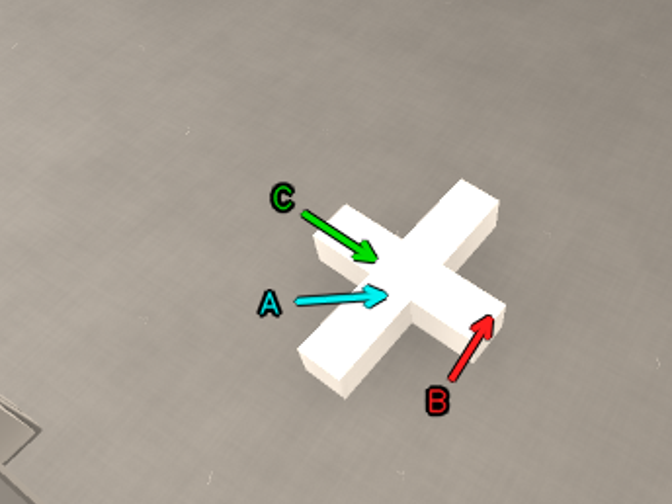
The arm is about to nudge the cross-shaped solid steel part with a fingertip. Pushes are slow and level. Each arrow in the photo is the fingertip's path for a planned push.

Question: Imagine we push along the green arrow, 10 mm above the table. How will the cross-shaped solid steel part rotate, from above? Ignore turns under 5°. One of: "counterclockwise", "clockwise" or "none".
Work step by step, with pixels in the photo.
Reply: The push goes from (304, 214) to (373, 258).
In the photo, it goes mostly right.
The center of mass is at (407, 281).
The push's line passes through the center of mass.
Pushing right, through the center of mass, slides it with almost no turn.
Answer: none
